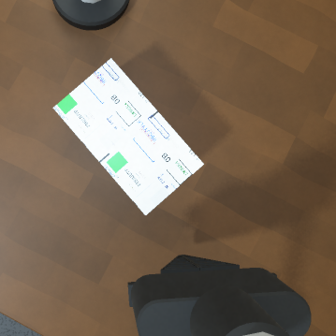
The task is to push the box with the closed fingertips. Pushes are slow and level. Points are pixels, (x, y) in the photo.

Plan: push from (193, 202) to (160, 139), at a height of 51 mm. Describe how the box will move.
It slides, and turns counterclockwise by about 15° (seen from above).
